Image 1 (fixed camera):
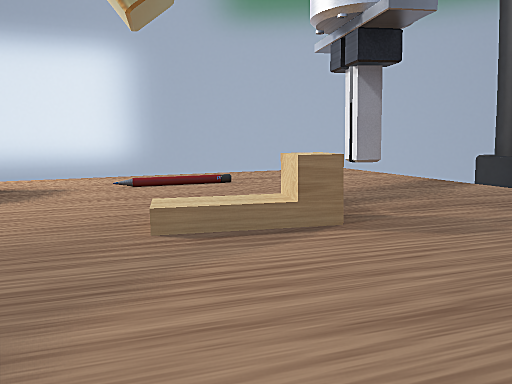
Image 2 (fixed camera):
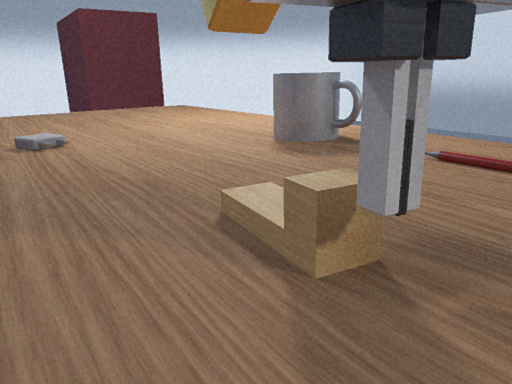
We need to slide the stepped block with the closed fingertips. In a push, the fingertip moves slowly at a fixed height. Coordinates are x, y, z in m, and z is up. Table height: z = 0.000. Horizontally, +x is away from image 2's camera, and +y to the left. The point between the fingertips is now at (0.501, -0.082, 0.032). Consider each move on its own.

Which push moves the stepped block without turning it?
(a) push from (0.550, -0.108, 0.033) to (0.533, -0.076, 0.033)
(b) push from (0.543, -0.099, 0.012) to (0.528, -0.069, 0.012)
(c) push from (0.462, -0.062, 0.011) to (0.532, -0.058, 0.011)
(c)

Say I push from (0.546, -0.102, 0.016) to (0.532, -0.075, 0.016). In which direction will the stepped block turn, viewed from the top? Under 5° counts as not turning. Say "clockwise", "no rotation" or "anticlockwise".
clockwise

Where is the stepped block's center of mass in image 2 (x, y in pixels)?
(300, 215)
